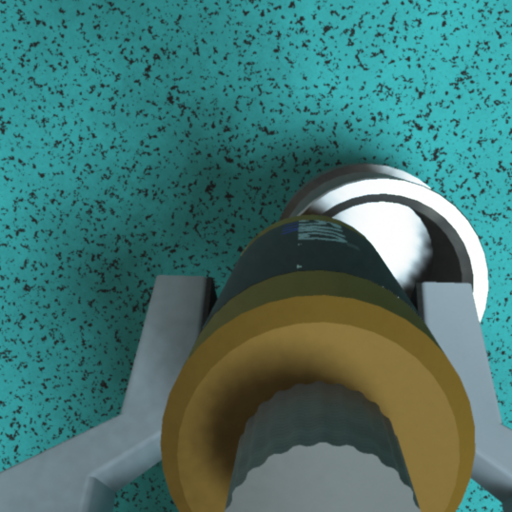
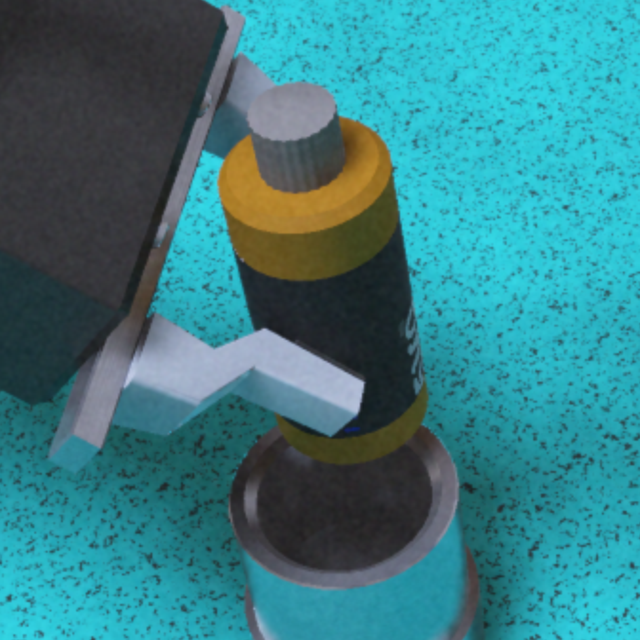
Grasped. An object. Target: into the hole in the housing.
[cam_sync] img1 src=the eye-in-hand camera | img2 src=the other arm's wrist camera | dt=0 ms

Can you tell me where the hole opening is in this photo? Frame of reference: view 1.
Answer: [380, 287]
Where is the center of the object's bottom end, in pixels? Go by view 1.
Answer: [310, 290]
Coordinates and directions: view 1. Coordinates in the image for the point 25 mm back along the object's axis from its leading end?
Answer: [312, 328]
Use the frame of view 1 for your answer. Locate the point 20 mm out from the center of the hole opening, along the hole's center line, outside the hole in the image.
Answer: [392, 310]
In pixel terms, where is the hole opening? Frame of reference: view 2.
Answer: [342, 490]
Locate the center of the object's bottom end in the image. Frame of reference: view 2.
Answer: [352, 409]
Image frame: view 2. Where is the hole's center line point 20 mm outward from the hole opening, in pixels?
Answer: [330, 425]
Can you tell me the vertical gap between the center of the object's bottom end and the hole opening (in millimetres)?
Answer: 7.4
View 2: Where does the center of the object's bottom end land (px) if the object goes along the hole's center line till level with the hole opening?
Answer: [356, 432]
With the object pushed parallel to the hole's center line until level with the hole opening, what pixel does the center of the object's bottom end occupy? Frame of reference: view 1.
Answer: [310, 283]
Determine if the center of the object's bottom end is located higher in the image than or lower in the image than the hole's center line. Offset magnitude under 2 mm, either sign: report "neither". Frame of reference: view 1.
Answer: neither
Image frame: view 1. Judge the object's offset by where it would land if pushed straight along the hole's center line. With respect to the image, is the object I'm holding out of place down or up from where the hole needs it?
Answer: up
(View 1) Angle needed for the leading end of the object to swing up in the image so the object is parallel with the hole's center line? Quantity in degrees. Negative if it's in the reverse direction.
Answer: -1.3
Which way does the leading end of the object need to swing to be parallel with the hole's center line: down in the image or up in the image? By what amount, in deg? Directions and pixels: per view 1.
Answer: 1.3° down
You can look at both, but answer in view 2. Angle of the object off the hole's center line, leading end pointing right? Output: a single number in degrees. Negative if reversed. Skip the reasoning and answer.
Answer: 1.3
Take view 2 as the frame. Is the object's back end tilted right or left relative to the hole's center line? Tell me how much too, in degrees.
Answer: 1.3° left
